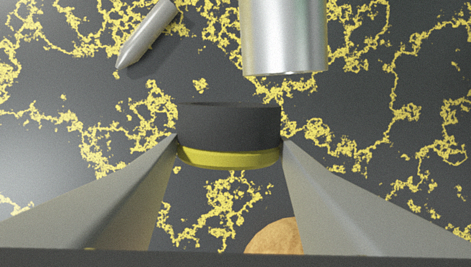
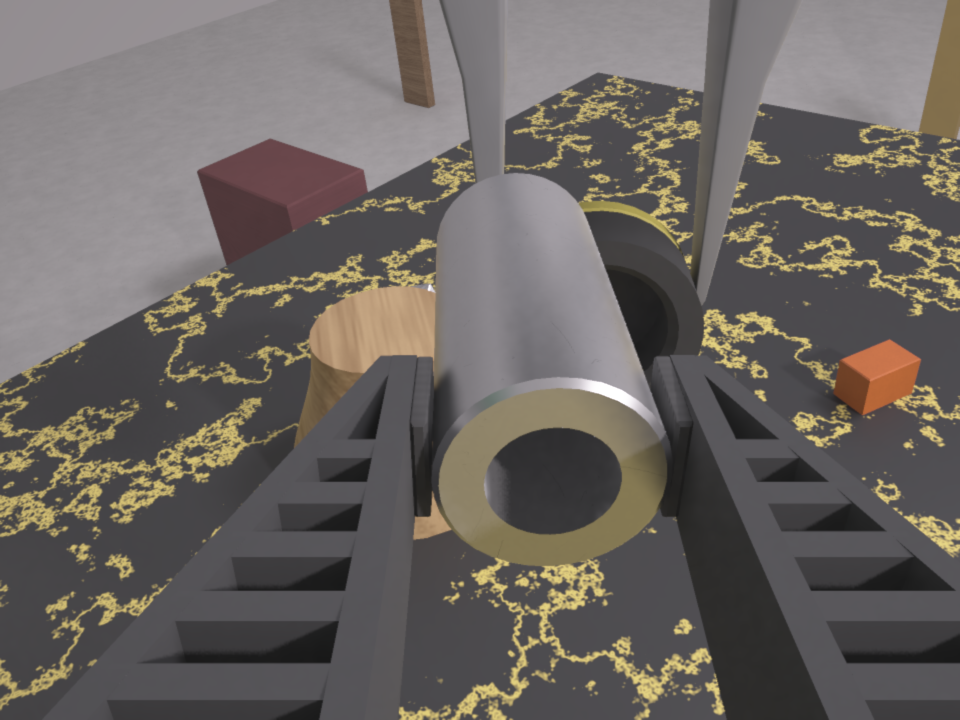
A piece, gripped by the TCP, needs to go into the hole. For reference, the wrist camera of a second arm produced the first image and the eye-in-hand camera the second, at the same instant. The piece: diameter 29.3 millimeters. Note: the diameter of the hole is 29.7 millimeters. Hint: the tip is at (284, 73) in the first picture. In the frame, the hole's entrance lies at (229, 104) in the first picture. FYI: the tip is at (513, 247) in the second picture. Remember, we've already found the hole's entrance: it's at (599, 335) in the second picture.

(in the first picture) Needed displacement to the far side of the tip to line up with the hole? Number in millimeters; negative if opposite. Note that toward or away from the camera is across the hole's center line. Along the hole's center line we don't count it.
24.4
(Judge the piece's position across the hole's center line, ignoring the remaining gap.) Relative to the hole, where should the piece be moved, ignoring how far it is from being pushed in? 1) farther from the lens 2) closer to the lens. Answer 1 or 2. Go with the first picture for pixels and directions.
1
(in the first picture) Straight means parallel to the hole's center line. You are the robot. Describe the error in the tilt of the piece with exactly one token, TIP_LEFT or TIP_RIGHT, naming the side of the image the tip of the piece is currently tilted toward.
TIP_RIGHT
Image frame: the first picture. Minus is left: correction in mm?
-20.8 mm
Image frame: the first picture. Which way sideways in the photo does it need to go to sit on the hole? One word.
left
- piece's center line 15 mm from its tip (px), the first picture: (282, 28)
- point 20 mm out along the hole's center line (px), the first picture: (230, 56)
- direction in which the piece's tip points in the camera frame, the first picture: [0.07, 0.99, 0.13]
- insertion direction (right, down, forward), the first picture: [-0.03, 0.99, 0.14]
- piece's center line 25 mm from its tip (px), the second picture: (524, 310)
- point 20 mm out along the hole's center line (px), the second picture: (606, 386)
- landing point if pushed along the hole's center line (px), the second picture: (515, 222)
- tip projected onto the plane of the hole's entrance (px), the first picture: (283, 109)
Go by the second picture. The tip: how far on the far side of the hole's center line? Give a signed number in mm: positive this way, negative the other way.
-27.5
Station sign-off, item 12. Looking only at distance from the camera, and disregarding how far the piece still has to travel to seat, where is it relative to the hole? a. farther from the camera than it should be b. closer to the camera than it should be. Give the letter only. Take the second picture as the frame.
b
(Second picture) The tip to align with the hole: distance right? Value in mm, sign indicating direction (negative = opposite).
16.4
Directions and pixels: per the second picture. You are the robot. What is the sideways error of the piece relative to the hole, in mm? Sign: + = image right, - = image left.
-16.4 mm
